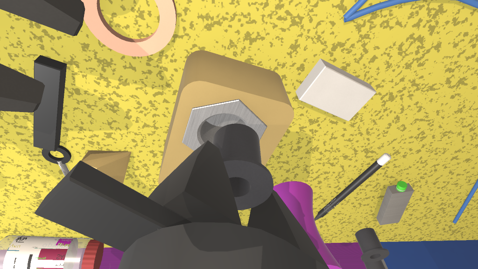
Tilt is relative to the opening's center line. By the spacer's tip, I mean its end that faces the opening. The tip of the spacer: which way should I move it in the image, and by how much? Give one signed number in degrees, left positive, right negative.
4°
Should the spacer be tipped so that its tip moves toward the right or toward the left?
Its tip should move toward the left.
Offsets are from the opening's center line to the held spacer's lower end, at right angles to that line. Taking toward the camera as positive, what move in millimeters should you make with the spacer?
-15.0 mm
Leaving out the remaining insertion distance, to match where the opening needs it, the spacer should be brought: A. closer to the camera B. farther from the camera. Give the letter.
B
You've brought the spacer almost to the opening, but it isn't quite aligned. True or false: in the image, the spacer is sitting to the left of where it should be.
False
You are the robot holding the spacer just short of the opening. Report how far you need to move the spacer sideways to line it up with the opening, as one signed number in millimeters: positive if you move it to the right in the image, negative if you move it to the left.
-6.7 mm
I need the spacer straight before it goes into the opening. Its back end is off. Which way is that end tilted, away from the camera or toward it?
Toward the camera.
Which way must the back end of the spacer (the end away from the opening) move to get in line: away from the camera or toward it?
Away from the camera
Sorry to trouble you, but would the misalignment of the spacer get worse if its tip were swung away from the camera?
Yes
